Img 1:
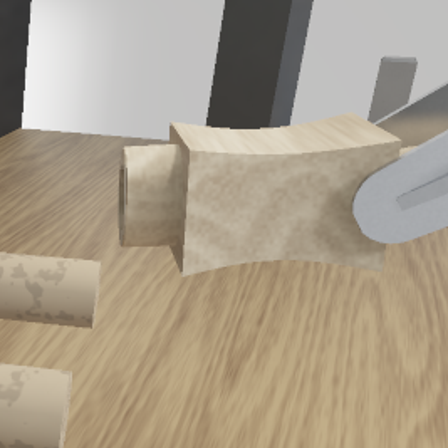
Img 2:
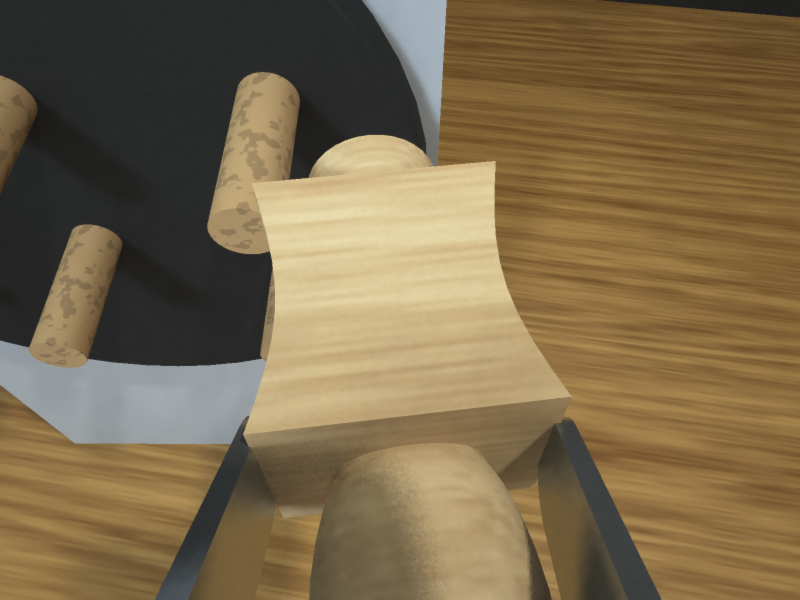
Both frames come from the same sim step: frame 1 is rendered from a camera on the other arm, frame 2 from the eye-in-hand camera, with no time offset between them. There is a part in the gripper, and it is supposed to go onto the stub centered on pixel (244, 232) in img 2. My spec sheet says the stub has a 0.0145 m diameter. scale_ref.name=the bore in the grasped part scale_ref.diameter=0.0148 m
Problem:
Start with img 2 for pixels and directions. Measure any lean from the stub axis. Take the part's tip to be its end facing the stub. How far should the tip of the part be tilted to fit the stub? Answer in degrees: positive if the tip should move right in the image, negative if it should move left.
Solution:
+6°

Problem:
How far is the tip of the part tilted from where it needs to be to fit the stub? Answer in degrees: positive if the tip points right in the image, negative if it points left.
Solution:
-6°

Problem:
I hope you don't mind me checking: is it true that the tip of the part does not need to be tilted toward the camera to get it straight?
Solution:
No

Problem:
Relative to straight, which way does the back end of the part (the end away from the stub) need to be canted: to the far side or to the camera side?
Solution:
Far side

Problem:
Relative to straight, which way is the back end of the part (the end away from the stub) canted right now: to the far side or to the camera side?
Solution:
Camera side

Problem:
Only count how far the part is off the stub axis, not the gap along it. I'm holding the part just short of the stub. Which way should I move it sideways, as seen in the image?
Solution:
Left.

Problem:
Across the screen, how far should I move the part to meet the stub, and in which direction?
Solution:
22 mm to the left

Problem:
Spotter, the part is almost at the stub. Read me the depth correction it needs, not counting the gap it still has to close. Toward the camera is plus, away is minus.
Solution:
-20 mm

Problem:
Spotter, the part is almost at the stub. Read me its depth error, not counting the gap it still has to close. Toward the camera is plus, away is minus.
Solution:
+20 mm
